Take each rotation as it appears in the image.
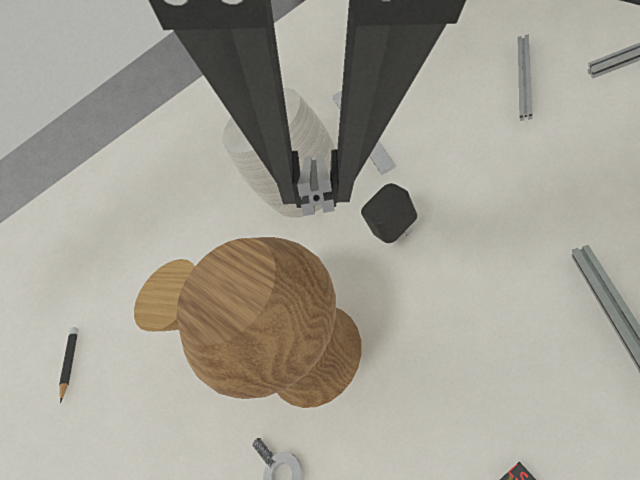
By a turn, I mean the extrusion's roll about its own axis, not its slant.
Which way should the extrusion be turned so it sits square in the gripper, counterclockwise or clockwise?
Clockwise
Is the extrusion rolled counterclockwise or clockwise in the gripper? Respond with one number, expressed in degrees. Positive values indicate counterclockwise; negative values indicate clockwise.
7.8
